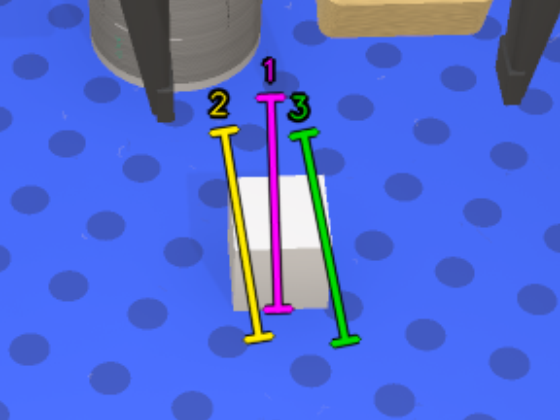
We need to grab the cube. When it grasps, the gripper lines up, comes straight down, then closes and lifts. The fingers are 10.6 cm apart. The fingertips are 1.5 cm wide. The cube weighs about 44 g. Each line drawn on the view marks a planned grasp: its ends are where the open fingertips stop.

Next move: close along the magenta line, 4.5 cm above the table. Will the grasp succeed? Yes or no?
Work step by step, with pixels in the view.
Open fingertips: (270, 97) and (278, 309)
Way in: clear.
Between the pads: nothing. They close 0.8 cm short of it.
Answer: No
